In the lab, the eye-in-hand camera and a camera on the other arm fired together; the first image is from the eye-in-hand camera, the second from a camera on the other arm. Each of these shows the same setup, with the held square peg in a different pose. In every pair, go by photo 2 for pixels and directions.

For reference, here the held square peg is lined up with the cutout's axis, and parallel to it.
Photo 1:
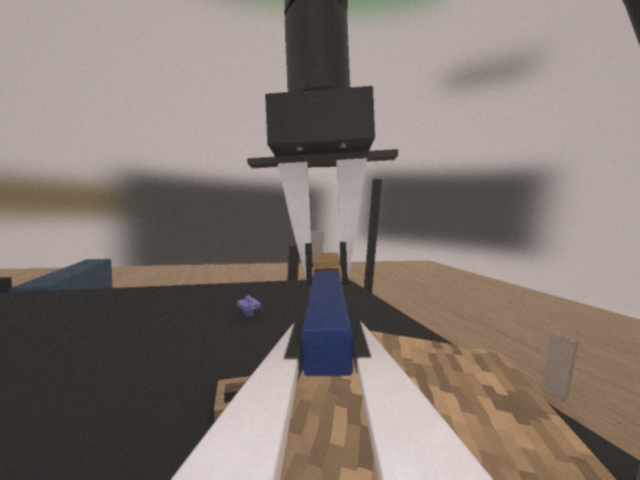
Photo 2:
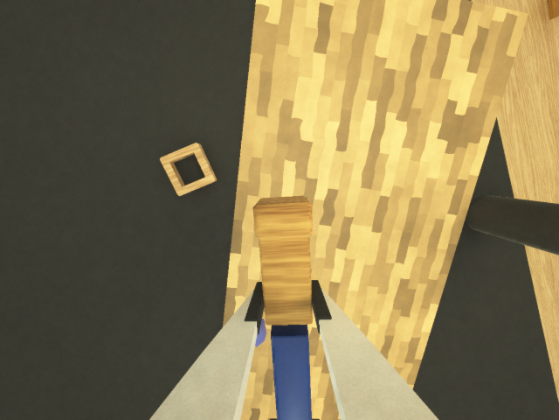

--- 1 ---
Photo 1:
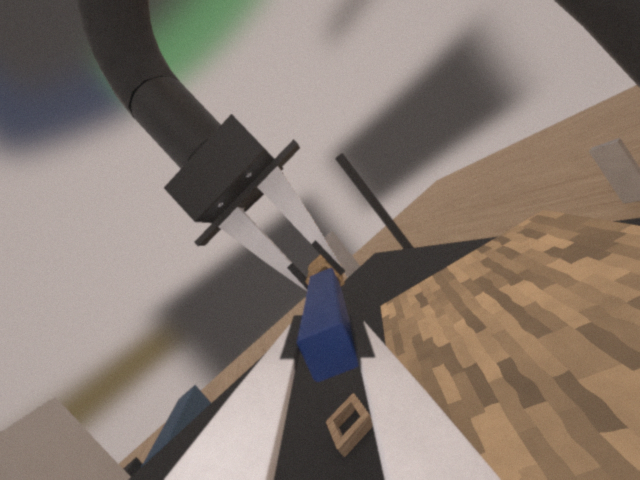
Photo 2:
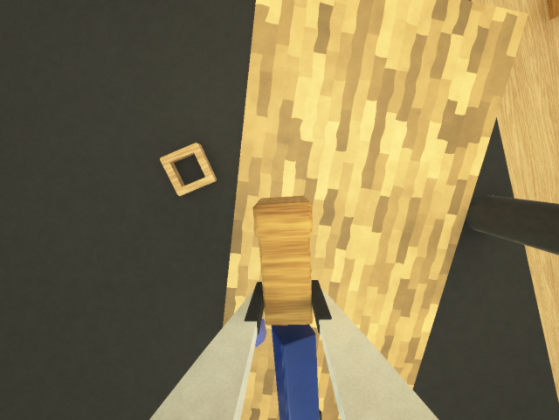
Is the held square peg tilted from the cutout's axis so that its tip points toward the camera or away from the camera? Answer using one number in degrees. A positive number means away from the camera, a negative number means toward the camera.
-1
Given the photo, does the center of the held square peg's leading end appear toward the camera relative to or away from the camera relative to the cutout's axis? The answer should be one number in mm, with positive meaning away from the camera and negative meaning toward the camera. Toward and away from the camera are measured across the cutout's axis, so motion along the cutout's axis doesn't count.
-1.3
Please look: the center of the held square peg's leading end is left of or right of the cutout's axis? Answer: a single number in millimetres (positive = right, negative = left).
+1.7
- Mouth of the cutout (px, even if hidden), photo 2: [288, 310]
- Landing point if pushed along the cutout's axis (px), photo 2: [291, 311]

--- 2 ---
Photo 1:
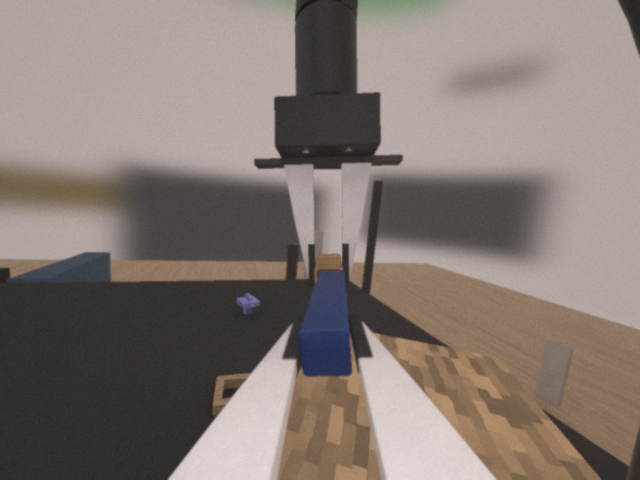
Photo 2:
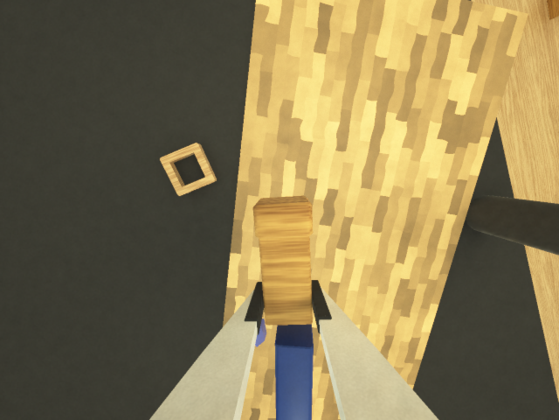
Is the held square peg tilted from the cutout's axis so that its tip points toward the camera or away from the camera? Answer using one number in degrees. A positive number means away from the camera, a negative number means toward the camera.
0
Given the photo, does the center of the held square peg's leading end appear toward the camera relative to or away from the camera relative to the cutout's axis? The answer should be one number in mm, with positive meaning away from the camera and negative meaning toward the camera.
-2.2
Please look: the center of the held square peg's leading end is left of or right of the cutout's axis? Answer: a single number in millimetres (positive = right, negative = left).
+2.6
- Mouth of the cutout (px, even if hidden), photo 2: [288, 310]
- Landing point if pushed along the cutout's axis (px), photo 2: [293, 312]

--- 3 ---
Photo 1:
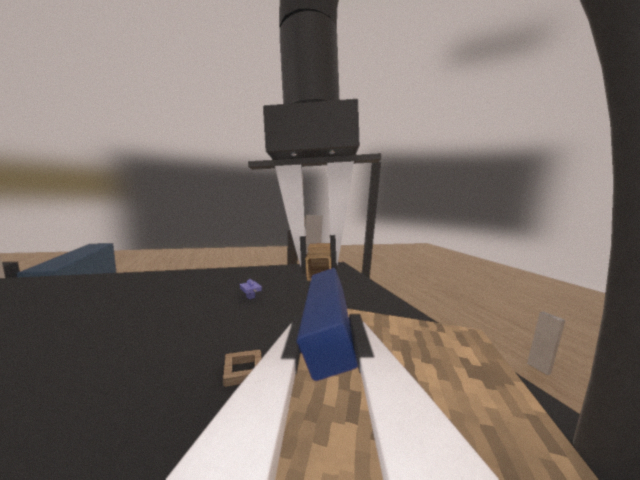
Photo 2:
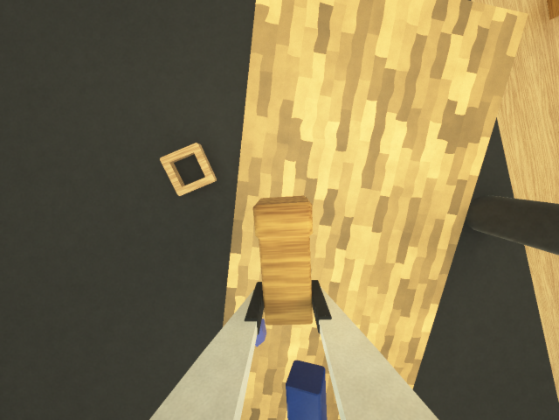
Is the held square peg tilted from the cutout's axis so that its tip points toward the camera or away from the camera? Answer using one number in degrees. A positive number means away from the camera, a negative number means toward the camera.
+4
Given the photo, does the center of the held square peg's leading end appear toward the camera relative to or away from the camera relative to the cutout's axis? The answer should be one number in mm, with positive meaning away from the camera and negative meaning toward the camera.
-0.3
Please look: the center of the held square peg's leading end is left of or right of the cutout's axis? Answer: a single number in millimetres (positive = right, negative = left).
+8.1
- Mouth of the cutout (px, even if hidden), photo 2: [288, 310]
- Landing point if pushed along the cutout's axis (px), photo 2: [303, 310]

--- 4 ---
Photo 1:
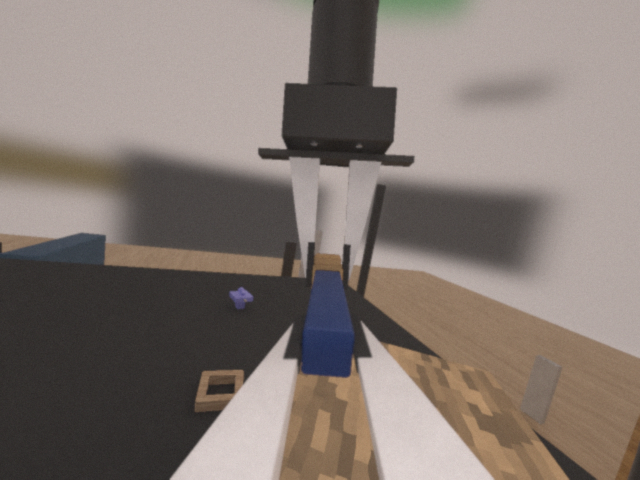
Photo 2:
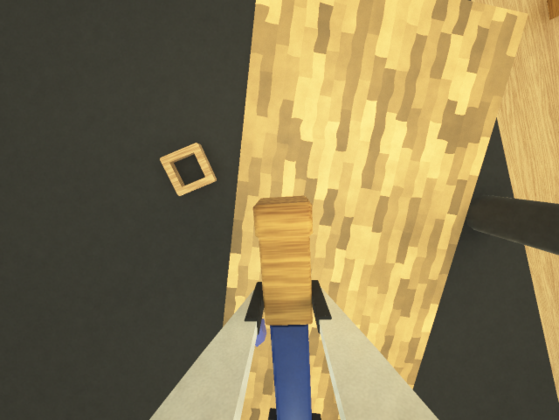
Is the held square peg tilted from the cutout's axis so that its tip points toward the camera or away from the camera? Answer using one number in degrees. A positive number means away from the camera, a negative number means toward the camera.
0
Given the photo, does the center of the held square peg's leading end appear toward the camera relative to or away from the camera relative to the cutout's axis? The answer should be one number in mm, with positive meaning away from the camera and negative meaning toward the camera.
0.0
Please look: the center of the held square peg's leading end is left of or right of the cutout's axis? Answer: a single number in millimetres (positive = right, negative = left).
0.0
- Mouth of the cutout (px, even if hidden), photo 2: [288, 310]
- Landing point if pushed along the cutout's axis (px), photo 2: [288, 310]
